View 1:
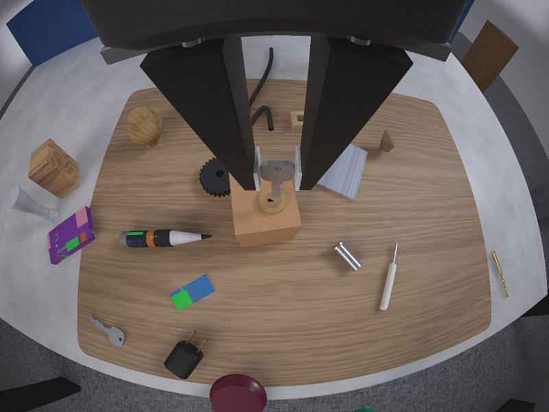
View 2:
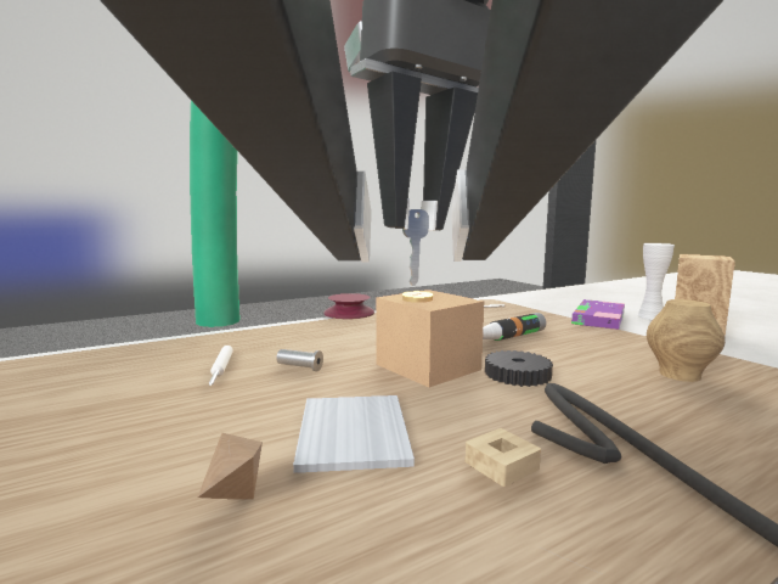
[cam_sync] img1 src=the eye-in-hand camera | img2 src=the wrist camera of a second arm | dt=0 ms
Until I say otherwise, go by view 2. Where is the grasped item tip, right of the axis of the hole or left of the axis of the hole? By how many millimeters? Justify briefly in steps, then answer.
Lower end at (413, 285), hole at (417, 294)
Gap along the axis ≈ 6.1 mm
Pushed straight in, it lands at (412, 294)
Its miss has a component of 4.7 px left
Scale that way ≈ 1.44 px/mm
Offset = 4.7 / 1.44 = 3.3 mm
Answer: 3.3 mm left

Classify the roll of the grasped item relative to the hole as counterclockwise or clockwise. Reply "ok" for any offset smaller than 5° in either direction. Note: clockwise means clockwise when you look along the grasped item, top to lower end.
clockwise
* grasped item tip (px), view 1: (276, 200)
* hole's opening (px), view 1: (272, 199)
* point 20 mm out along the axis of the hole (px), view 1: (274, 188)
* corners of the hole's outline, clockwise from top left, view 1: (267, 199), (277, 197), (278, 200), (268, 202)
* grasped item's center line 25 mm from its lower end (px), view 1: (276, 184)
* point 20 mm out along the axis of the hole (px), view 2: (418, 265)
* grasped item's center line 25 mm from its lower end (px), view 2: (414, 249)
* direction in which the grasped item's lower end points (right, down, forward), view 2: [-0.04, 0.99, 0.16]
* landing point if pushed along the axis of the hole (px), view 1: (275, 203)

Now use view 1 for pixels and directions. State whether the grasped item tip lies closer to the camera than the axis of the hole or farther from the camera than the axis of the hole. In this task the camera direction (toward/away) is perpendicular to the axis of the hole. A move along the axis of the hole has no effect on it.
closer
